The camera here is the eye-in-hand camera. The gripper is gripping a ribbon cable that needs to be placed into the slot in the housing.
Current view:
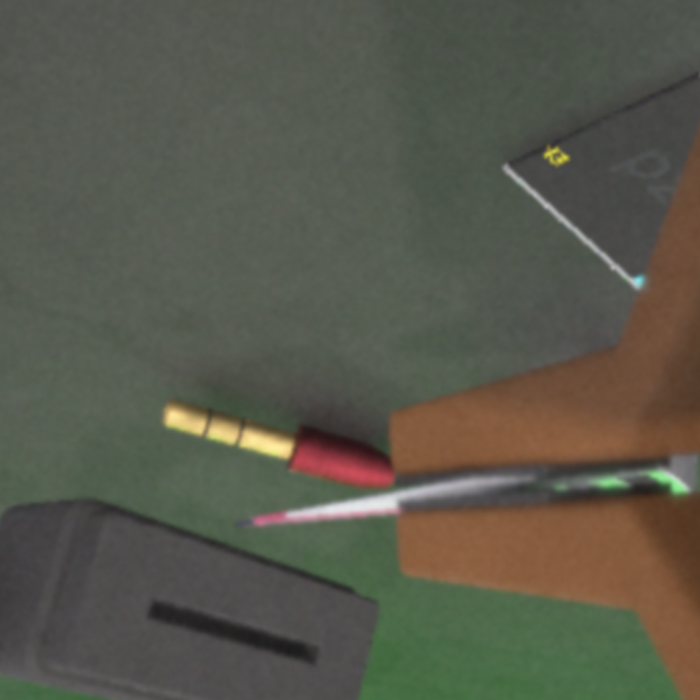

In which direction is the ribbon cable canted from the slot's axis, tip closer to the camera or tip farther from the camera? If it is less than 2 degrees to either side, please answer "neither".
farther
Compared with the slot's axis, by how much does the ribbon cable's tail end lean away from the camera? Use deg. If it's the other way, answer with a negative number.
-5
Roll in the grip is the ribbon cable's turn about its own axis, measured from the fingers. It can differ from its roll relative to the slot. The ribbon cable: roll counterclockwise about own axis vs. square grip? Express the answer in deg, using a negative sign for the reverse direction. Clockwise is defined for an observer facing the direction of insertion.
0
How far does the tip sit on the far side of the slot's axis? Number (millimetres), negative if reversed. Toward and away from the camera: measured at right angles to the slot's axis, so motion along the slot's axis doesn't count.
2
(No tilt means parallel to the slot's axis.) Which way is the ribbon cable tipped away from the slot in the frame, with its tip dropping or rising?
dropping
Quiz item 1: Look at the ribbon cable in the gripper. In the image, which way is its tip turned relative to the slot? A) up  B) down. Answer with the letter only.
B
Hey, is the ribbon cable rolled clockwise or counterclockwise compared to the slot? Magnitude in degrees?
counterclockwise, 22 degrees
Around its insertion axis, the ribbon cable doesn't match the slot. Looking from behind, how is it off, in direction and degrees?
Counter-clockwise by 22°
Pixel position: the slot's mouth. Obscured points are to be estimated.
[240, 632]
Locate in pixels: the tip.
[324, 517]
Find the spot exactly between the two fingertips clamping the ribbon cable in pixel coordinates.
[461, 488]
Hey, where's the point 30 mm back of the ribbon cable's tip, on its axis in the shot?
[522, 483]
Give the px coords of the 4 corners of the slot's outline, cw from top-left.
[154, 597], [321, 646], [317, 663], [149, 616]
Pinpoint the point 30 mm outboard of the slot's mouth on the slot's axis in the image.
[430, 649]
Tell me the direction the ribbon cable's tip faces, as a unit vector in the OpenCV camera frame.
[-0.61, 0.07, 0.79]
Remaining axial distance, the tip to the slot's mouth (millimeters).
11 mm
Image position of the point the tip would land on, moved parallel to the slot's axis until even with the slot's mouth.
[261, 520]
